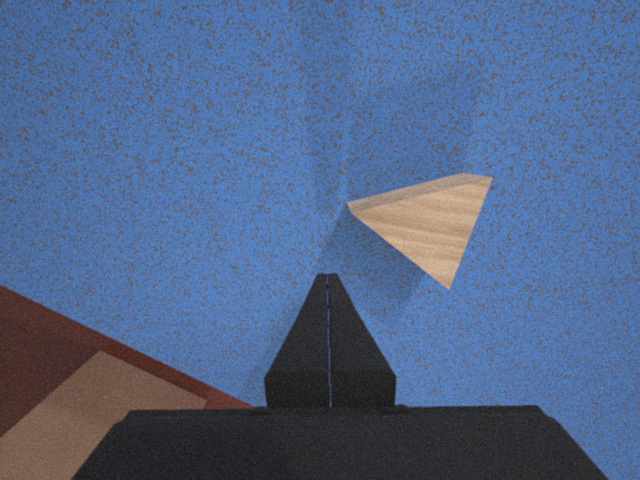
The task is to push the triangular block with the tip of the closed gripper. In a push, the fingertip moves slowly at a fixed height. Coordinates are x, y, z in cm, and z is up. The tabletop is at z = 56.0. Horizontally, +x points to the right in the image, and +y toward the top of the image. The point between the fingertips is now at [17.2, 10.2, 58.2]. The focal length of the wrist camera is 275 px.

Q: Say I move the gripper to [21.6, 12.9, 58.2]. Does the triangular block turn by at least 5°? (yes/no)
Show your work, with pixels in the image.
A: The push goes from [327, 278] to [407, 234].
In the image, it goes mostly right.
The center of mass is at [420, 222]. Projected to the push's height, it's at [424, 224].
The push's line passes through the center of mass.
Pushing right, through the center of mass, slides it with almost no turn.
Answer: no

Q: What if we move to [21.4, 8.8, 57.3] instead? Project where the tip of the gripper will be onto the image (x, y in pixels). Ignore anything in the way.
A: [392, 292]

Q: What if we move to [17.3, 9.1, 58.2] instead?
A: [327, 295]

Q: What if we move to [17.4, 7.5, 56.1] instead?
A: [328, 300]

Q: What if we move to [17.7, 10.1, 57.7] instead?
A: [334, 277]

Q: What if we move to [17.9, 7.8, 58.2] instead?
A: [338, 314]

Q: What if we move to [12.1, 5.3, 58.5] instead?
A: [245, 350]
